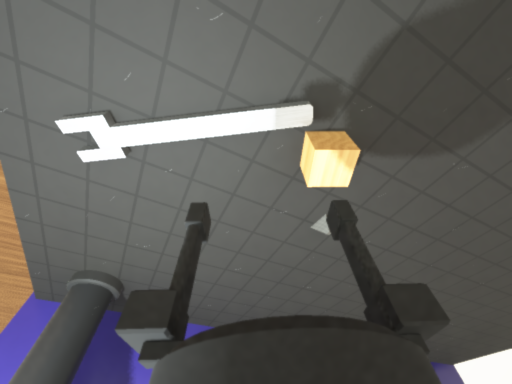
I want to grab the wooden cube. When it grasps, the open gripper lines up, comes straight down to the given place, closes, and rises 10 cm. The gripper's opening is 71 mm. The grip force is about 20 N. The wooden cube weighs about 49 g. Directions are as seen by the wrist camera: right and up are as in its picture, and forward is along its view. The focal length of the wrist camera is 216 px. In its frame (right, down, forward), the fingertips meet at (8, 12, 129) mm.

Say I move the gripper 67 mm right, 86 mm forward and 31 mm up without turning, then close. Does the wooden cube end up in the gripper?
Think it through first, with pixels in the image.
Open fingertips: (295, 172) and (366, 171)
Their height above the table: 48 mm
Way in: clear.
Between the pads: nothing. They close 4 mm short of it.
Answer: No.

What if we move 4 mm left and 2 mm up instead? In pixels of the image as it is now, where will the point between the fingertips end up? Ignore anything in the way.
(263, 208)

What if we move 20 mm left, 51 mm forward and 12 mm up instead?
(241, 191)

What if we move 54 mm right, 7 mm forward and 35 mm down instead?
(353, 265)

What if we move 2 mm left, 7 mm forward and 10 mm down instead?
(264, 225)

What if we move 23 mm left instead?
(230, 212)

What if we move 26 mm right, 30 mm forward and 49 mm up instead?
(302, 142)

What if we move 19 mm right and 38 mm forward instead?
(290, 207)

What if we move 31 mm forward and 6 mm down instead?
(266, 216)
